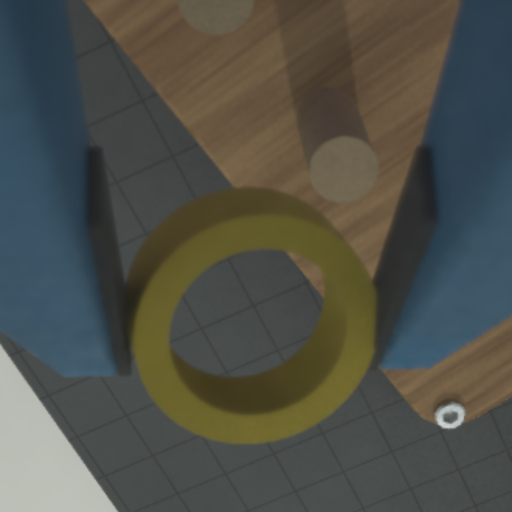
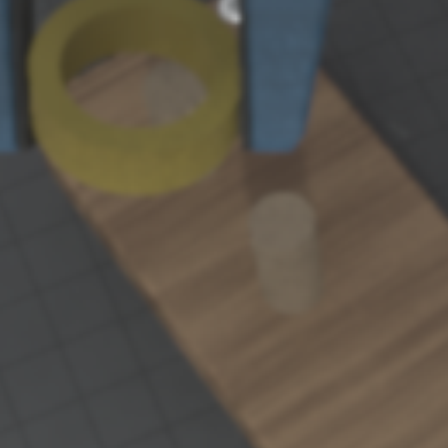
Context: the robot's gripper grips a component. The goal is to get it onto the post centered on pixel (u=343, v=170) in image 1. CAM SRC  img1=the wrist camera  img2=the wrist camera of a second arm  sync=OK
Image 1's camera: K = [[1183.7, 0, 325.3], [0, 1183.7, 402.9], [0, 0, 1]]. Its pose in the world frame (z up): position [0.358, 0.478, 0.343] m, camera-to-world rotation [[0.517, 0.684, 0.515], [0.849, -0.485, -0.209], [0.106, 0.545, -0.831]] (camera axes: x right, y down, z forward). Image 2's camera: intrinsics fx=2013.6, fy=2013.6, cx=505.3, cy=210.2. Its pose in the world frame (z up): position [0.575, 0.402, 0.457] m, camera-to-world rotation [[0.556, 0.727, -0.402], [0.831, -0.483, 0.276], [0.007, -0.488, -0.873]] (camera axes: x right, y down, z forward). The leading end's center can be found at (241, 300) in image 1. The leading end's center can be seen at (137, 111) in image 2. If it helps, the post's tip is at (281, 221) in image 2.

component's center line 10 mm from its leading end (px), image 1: (258, 333)
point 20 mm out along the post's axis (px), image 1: (361, 225)
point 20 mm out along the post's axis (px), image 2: (269, 157)
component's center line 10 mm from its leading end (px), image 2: (137, 68)
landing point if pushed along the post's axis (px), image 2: (172, 234)
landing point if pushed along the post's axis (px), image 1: (230, 185)
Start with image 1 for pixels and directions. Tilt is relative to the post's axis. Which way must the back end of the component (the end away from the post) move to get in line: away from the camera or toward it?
Away from the camera
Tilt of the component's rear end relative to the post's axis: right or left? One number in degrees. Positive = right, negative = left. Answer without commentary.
10
